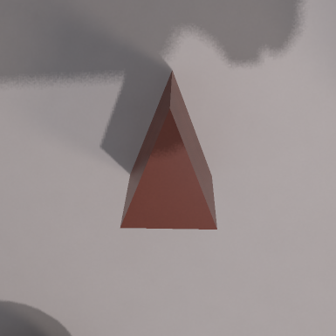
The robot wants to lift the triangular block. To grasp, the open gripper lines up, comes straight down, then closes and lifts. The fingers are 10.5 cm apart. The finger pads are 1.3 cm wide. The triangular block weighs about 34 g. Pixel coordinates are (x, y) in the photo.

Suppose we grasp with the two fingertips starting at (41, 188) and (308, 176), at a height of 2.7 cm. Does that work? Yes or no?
Yes
